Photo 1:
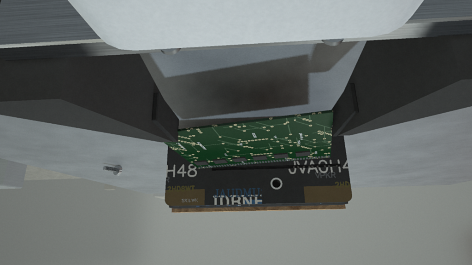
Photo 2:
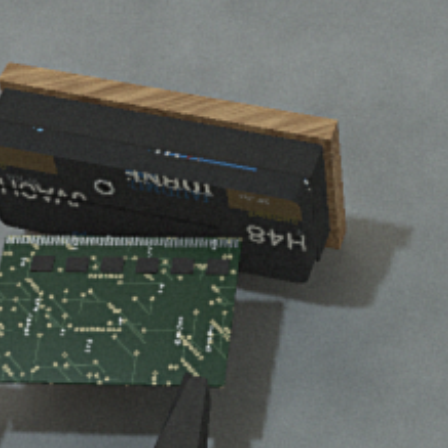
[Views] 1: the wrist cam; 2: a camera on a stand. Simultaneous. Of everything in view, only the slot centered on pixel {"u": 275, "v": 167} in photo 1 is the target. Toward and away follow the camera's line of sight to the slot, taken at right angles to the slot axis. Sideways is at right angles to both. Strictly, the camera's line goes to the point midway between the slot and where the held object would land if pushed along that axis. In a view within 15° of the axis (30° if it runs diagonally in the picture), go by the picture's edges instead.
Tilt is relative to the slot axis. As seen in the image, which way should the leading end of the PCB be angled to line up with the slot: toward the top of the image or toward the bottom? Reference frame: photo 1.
top
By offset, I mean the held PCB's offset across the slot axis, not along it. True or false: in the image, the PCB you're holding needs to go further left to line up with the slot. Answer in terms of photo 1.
False
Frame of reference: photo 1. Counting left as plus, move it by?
-11 mm
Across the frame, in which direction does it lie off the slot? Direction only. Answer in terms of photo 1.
left
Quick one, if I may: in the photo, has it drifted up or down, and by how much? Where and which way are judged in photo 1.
Up, 1 mm
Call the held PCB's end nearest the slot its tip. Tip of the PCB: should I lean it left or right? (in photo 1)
Left.
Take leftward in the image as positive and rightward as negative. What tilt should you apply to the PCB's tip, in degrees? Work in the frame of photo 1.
12°
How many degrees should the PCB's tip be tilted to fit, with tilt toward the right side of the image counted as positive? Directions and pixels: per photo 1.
-12°
